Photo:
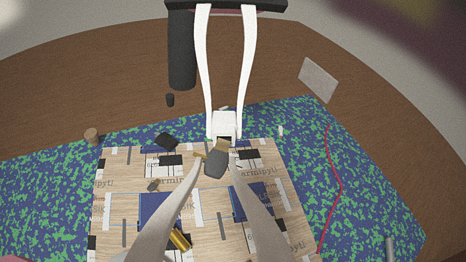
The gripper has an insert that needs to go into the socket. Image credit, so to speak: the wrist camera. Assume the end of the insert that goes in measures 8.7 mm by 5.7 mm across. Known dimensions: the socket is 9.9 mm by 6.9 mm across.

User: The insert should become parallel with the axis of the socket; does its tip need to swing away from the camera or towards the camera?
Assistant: Away
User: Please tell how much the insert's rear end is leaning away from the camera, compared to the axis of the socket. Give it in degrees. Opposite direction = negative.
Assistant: 7
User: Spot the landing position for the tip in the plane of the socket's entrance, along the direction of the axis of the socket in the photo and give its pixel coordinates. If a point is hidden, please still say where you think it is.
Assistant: (223, 140)
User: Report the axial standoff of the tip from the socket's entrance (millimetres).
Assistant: 2
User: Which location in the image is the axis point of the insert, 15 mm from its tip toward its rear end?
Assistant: (217, 159)
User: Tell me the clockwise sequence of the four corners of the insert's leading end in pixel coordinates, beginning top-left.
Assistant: (218, 137), (230, 141), (228, 146), (217, 142)
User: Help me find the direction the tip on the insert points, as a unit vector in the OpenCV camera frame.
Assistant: [0.23, -0.70, 0.68]
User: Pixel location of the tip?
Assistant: (223, 142)
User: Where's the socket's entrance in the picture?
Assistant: (224, 140)
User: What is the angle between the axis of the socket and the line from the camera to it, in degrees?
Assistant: 42
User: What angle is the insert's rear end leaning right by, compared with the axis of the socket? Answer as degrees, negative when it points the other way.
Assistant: -15
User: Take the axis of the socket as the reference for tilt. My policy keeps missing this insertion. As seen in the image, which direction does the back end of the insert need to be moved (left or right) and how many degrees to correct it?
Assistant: Right, 15 degrees
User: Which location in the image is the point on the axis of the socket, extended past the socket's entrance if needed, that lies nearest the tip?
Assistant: (224, 141)
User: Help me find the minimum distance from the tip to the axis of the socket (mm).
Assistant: 0
